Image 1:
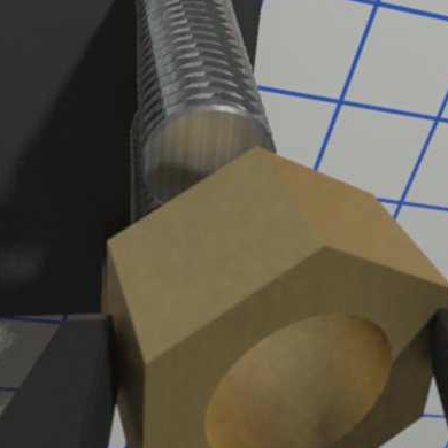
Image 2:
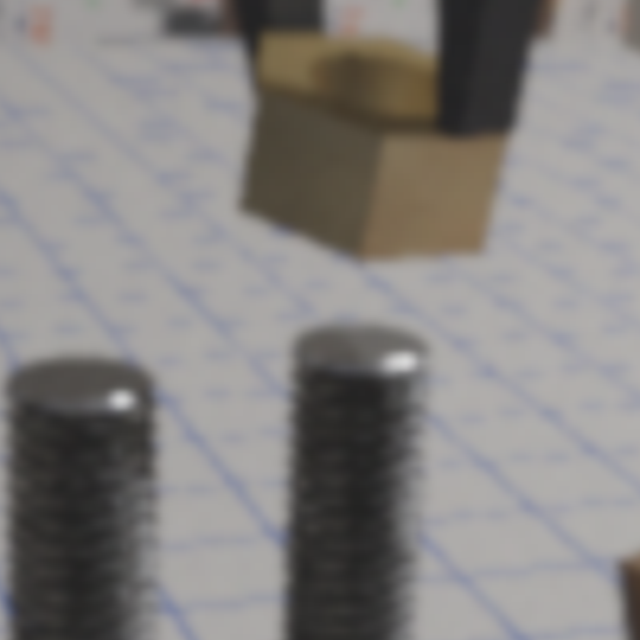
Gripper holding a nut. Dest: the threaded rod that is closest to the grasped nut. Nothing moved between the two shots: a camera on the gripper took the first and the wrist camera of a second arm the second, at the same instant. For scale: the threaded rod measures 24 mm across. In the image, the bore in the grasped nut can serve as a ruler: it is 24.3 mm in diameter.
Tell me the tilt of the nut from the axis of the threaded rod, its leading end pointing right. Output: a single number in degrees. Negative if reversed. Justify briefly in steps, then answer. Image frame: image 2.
Leading end at [361, 204]
20 mm back along its center line: [384, 85]
If it were straight, that would be at [367, 77]
The difference has a component of 17.4 px right
At about 6.53 px/mm, that's 17.4 / 6.53 = 2.7 mm
Its back end leans asin(2.7 / 20) = 8° that way, so its leading end points left
Answer: -8
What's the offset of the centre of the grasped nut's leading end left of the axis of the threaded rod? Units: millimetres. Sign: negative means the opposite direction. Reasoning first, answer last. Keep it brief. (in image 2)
Leading end at [361, 204], threaded rod at [361, 341]
Gap along the axis ≈ 23.7 mm
Pushed straight on, it lands at [355, 348]
Its miss has a component of 5.6 px left
Scale that way ≈ 6.16 px/mm
Offset = 5.6 / 6.16 = 0.9 mm
Answer: 0.9
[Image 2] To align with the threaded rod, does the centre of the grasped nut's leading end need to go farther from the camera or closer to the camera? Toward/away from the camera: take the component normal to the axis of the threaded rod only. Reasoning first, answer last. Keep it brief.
Image 2: leading end at [361, 204], threaded rod at [361, 341]
Image 1: leading end at [242, 278], threaded rod at [209, 165]
Let g be the gap along the axis, d the offset away from image 2's camera, and s the offset to the right in image 2
s ≈ -0.9 mm
In image 2 it looks 21.6 mm out along the axis: 0.95 g + 0.3 d = 21.6
In image 1 it looks 2.0 mm across the axis (right is positive): -0.74 d + 0.67 s = 2.0
Solving: g = 23.8 mm, d = -3.5 mm
Answer: Farther
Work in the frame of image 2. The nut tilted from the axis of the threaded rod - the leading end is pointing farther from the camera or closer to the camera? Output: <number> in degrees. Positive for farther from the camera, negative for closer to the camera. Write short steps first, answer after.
If it were straight, the nut would be seen about 77° from end-on
It's seen about 67° from end-on
Its back end leans 77 - 67 = 10° closer to the camera, so its leading end points farther from the camera
Answer: 10
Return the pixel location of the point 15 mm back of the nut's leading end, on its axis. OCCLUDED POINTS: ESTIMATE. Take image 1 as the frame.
[284, 359]
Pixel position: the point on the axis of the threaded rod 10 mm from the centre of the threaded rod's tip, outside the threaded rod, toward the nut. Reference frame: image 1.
[215, 202]
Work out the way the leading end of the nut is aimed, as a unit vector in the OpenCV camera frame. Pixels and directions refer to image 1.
[-0.36, -0.41, 0.84]
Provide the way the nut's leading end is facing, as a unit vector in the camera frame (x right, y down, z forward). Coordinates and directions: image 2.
[-0.20, 0.84, 0.50]
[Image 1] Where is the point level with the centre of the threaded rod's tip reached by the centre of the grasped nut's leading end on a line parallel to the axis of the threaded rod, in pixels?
[223, 178]
